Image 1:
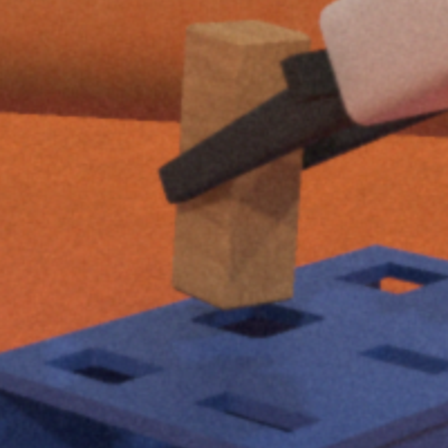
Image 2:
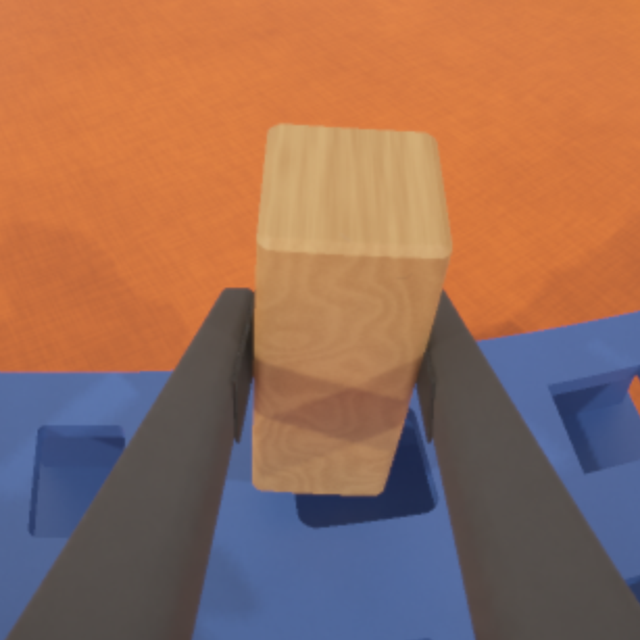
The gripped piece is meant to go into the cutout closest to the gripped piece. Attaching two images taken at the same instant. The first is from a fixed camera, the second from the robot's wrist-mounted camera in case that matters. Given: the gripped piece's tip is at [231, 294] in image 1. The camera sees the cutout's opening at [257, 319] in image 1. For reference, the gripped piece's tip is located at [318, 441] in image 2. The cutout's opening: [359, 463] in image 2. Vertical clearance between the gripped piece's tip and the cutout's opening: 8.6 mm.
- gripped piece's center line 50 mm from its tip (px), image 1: [242, 119]
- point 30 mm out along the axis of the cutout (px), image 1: [256, 215]
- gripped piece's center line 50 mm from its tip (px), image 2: [339, 294]
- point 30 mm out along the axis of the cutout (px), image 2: [368, 385]
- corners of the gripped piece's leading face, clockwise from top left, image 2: [264, 392], [373, 397], [377, 492], [258, 487]
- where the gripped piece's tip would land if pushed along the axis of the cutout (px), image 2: [317, 461]
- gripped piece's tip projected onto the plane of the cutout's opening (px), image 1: [232, 324]
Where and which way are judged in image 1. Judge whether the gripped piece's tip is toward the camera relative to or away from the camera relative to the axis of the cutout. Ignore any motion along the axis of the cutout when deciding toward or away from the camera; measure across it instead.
toward
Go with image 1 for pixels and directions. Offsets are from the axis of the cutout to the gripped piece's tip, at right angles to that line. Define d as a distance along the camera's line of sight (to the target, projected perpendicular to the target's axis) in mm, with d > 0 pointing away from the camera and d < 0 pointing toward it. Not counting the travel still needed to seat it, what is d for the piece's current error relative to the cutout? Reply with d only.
-5.0
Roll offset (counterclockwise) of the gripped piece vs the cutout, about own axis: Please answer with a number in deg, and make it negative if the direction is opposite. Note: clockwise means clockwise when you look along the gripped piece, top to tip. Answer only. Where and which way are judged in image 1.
-9
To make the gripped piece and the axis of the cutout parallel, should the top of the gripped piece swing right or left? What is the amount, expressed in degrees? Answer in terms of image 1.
left, 4 degrees
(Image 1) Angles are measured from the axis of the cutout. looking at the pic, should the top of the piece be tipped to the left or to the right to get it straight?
left
